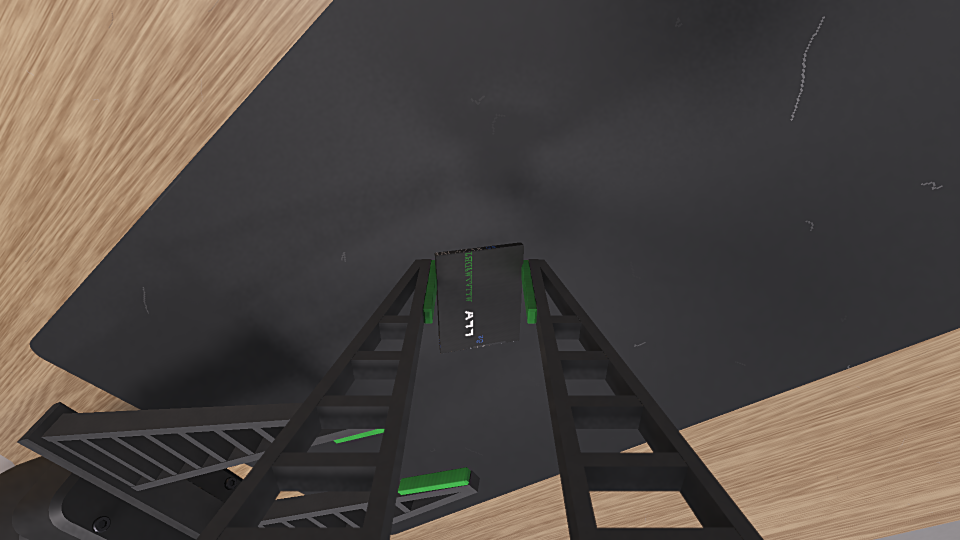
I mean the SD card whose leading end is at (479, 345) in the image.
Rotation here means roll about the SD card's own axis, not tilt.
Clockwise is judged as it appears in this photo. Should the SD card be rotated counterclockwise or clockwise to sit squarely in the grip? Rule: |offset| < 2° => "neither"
Clockwise
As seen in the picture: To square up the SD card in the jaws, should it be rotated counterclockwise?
No
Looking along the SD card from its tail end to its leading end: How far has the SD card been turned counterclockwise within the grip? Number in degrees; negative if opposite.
15
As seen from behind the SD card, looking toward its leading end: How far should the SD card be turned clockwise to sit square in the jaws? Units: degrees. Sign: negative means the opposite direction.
15
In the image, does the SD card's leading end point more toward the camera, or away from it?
Away
